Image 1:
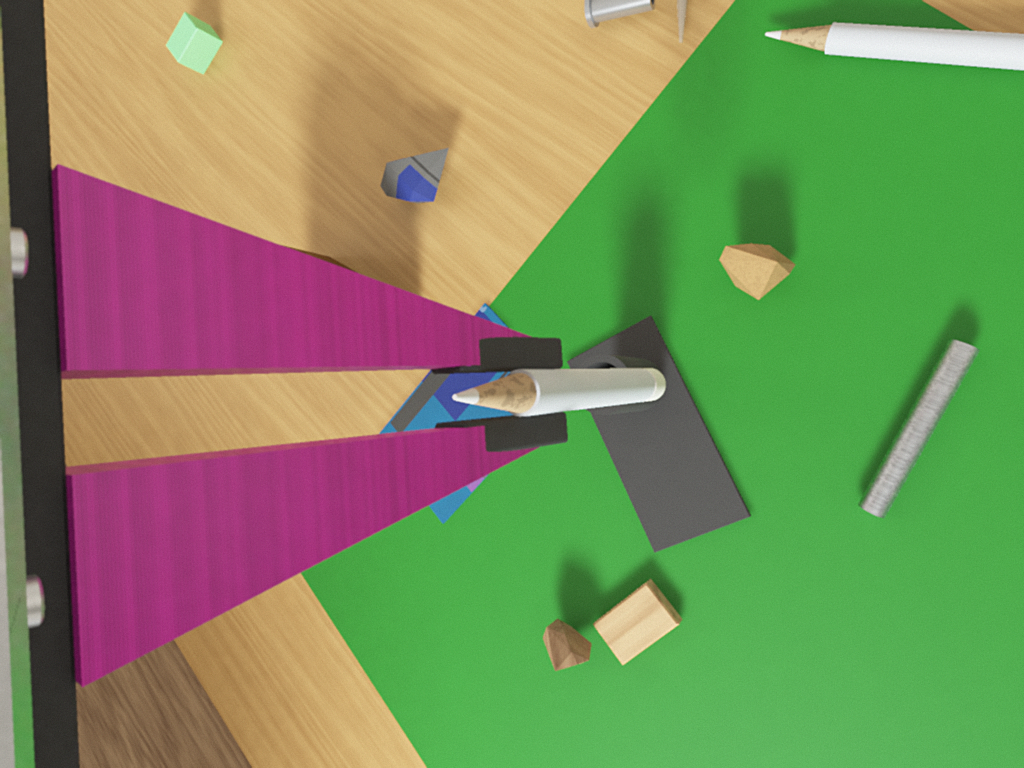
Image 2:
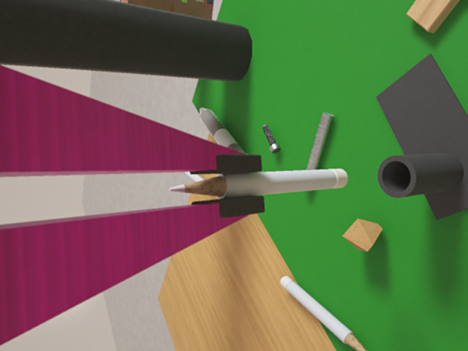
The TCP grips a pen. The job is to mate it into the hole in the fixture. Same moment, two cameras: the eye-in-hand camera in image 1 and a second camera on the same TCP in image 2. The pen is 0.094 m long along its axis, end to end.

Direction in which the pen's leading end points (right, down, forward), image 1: [0.54, -0.01, 0.84]

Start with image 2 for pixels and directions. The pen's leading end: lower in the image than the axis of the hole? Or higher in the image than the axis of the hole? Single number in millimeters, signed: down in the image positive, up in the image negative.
-1.8
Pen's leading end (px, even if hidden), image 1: (651, 384)
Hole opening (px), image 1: (601, 384)
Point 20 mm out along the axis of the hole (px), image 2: (368, 179)
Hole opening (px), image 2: (395, 176)
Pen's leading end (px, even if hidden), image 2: (341, 178)

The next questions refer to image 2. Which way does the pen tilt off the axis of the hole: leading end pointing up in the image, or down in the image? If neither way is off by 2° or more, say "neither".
neither
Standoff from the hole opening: 14.1 mm
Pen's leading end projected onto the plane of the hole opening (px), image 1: (663, 384)

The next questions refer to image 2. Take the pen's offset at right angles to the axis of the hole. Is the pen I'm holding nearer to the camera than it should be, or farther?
It's farther than it should be.

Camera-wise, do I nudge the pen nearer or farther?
nearer
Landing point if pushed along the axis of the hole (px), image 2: (360, 176)
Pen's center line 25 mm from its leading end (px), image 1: (617, 386)
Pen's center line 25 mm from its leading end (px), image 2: (306, 180)
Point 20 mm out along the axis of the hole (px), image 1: (578, 384)

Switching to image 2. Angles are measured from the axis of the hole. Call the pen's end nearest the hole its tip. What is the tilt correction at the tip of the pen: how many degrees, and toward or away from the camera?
5.0° toward the camera

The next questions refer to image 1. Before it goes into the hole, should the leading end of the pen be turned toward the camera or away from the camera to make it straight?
away

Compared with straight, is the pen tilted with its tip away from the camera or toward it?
It's tilted with its tip toward the camera.
